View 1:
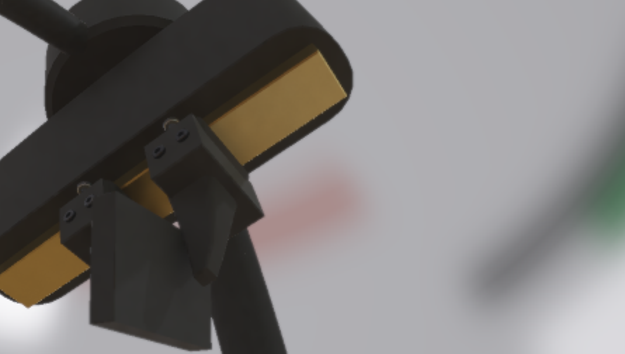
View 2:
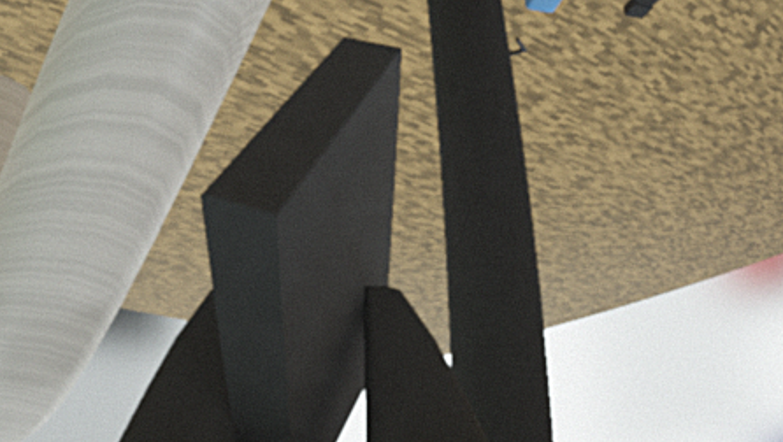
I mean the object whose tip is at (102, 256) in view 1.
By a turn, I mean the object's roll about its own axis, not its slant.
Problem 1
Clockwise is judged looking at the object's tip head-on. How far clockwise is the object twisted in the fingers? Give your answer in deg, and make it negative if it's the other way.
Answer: 22.7
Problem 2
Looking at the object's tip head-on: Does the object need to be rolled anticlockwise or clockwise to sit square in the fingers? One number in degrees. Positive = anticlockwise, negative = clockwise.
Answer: 22.7
